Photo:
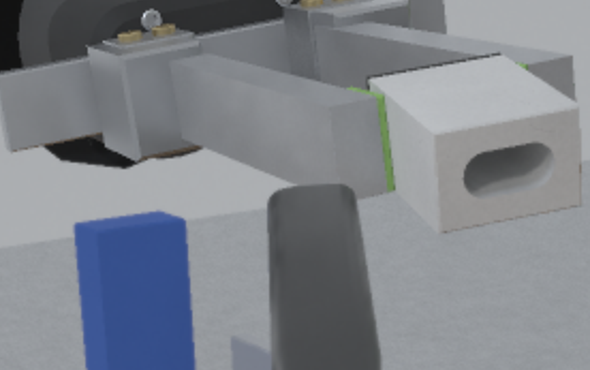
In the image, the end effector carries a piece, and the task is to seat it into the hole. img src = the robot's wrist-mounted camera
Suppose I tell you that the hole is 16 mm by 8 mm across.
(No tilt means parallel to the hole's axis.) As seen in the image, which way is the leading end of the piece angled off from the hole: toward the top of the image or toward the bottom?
top
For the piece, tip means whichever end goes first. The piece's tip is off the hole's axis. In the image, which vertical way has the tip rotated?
Up
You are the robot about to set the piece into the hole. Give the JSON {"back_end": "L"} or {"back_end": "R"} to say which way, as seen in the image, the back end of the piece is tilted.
{"back_end": "L"}
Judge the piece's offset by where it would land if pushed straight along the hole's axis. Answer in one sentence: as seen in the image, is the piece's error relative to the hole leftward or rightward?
Its error is leftward.
